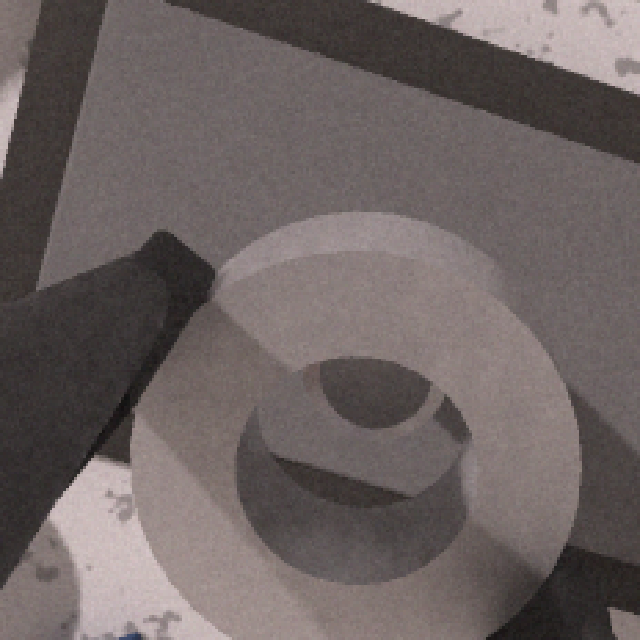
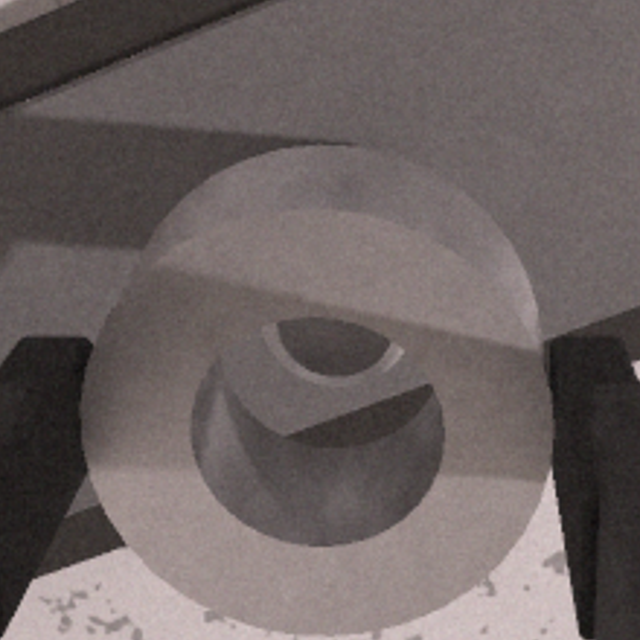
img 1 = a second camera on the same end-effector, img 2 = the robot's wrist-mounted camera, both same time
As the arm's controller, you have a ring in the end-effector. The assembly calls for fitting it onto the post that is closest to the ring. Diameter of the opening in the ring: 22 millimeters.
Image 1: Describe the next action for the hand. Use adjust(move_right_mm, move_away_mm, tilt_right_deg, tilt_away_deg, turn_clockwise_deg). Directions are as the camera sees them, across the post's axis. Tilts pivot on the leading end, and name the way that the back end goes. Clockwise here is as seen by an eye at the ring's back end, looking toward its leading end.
adjust(0.9, -0.8, 0, 0, 0)
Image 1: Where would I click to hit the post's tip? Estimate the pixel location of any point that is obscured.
[376, 375]
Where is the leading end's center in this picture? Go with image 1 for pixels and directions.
[364, 408]
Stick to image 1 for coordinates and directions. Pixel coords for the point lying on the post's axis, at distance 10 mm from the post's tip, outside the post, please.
[373, 402]
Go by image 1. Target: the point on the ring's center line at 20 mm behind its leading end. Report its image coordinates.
[357, 473]
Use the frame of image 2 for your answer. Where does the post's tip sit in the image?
[335, 322]
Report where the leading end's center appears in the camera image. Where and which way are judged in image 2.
[332, 347]
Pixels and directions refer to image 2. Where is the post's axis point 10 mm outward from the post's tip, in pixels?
[329, 359]
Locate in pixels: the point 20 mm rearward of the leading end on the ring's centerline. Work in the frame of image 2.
[317, 435]
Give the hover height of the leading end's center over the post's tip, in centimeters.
0.98 cm
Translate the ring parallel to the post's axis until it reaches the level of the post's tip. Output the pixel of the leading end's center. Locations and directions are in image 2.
[338, 311]
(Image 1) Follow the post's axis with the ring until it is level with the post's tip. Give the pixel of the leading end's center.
[367, 381]
